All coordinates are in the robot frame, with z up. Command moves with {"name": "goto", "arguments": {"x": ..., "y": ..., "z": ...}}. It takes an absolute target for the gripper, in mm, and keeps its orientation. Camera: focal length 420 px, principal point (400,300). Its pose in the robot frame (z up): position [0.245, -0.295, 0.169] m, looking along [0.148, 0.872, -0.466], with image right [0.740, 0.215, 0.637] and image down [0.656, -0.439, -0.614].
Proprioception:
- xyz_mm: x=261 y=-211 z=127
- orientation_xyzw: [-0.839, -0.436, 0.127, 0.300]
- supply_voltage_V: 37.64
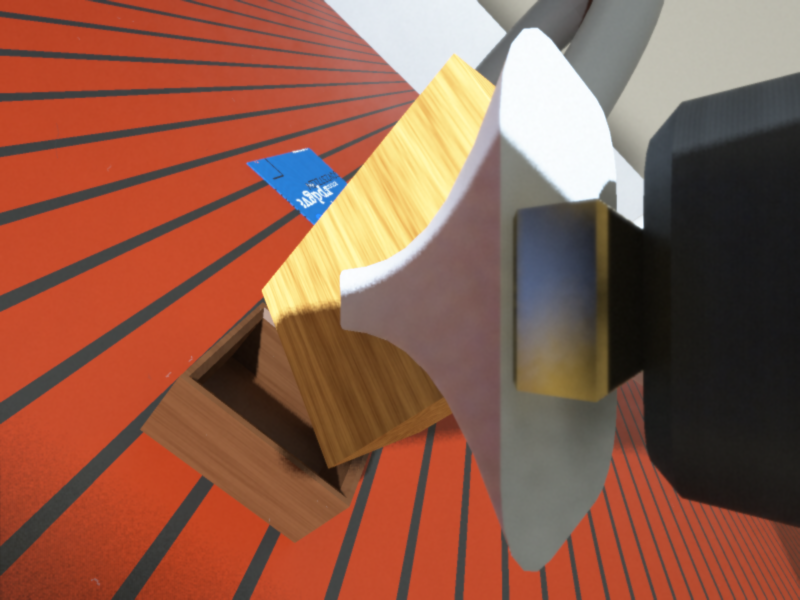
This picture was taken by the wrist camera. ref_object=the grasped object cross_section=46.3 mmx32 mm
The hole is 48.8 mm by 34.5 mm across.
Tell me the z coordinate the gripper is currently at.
127 mm

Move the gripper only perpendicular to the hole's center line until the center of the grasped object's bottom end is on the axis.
{"name": "goto", "arguments": {"x": 260, "y": -205, "z": 127}}

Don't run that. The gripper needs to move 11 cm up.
{"name": "goto", "arguments": {"x": 261, "y": -211, "z": 237}}
